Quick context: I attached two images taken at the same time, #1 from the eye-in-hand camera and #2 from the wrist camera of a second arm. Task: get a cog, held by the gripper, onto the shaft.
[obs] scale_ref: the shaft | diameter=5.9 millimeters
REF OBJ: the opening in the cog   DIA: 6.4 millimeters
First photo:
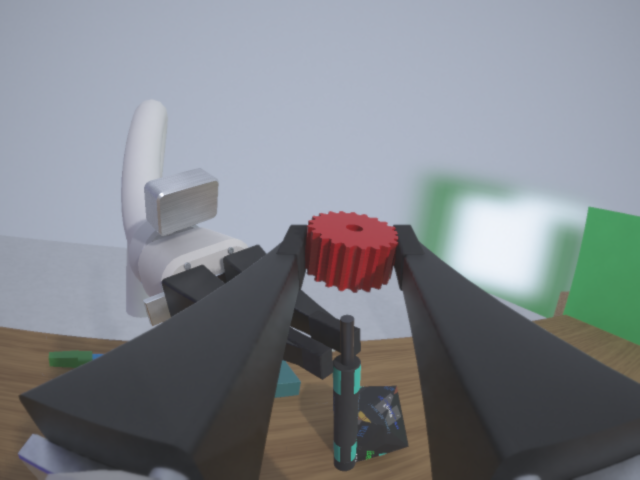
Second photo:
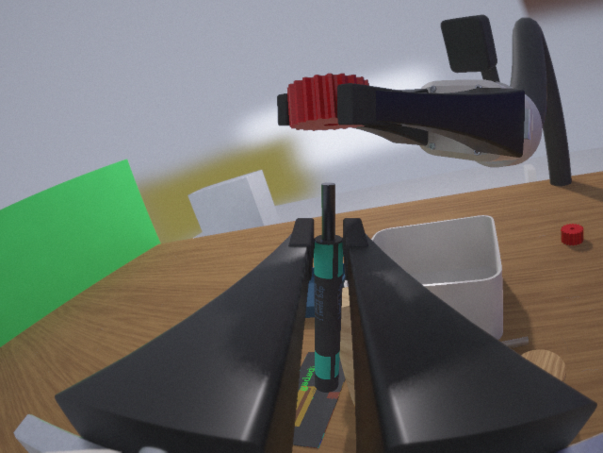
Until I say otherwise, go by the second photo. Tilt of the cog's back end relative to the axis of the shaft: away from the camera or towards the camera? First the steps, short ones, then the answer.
If it were straight, the cog would be seen about 90° from end-on
It's seen about 99° from end-on
Its back end leans 99 - 90 = 9° away from the camera, so its leading end points towards the camera
So: away
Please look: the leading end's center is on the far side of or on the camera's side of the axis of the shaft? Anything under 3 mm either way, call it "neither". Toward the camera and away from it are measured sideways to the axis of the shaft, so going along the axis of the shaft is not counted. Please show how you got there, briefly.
The second photo: leading end at [331, 124], shaft at [328, 183]
The first photo: leading end at [347, 268], shaft at [347, 318]
Let g be the gap along the axis, d the offset away from the second photo's camera, and s the offset to the right in the second photo
s ≈ 1.5 mm
In the second photo it looks 24.3 mm out along the axis: 0.98 g + 0.18 d = 24.3
In the first photo it looks 0.0 mm across the axis (right is positive): 0.76 d - 0.65 s = 0.0
Solving: g = 24.6 mm, d = 1.3 mm
So: neither
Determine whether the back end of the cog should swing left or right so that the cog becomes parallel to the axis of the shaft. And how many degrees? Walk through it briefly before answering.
Leading end at [331, 124]
10 mm back along its center line: [329, 101]
If it were straight, that would be at [330, 100]
The difference has a component of 1.4 px left
At about 2.45 px/mm, that's 1.4 / 2.45 = 0.6 mm
Its back end leans asin(0.6 / 10) = 3° that way, so its leading end points right
So: right, 3°
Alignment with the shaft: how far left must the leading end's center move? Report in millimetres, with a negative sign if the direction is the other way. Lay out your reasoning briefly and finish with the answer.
Leading end at [331, 124], shaft at [328, 183]
Gap along the axis ≈ 24.5 mm
Pushed straight on, it lands at [332, 183]
Its miss has a component of 3.6 px right
Scale that way ≈ 2.39 px/mm
Offset = 3.6 / 2.39 = 1.5 mm
So: 1.5
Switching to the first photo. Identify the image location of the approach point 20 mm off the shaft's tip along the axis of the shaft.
[347, 276]
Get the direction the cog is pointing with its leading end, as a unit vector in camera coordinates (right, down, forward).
[-0.12, 0.90, 0.42]
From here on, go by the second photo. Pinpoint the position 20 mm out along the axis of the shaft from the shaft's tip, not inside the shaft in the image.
[327, 135]
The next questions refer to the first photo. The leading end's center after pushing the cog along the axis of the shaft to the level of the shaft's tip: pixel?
[347, 321]
